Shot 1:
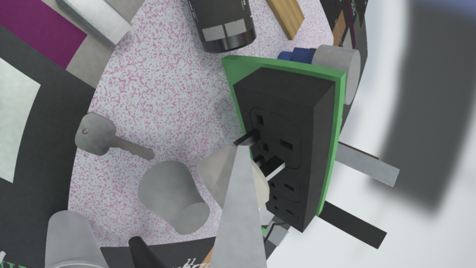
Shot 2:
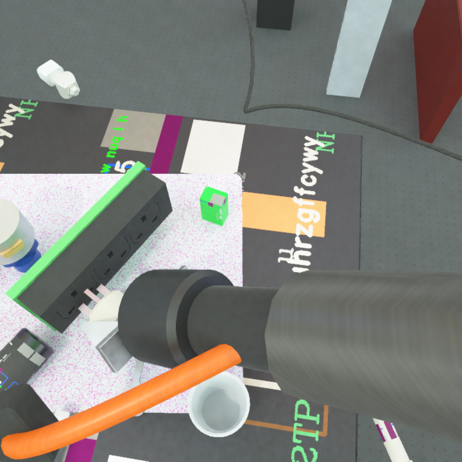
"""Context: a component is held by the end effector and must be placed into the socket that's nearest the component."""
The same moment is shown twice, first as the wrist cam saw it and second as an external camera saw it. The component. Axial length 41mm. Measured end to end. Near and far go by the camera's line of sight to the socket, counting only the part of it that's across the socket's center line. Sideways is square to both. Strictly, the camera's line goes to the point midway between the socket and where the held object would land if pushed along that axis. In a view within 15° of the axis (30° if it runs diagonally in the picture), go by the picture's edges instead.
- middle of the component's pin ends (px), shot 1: (271, 154)
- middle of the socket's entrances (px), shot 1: (275, 140)
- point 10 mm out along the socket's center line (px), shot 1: (264, 151)
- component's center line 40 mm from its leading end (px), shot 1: (215, 194)
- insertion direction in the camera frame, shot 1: [0.69, -0.59, 0.43]
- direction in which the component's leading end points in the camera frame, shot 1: [0.79, -0.51, 0.34]
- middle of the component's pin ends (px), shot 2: (87, 293)
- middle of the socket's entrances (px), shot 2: (77, 296)
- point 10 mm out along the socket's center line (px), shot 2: (86, 303)
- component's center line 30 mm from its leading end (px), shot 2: (114, 315)
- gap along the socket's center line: 5 mm
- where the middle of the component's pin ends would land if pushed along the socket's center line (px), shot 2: (83, 290)
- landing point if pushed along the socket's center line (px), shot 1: (276, 148)
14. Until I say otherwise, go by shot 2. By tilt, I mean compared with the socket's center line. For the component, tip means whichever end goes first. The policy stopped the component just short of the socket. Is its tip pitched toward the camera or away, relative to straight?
Its tip is pitched toward the camera.
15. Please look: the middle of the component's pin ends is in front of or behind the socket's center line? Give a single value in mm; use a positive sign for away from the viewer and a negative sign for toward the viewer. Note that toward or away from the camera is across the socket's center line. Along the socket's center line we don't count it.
1
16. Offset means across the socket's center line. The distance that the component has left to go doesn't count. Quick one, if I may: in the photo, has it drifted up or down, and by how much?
Up, 7 mm
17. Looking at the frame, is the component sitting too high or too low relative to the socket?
Too high
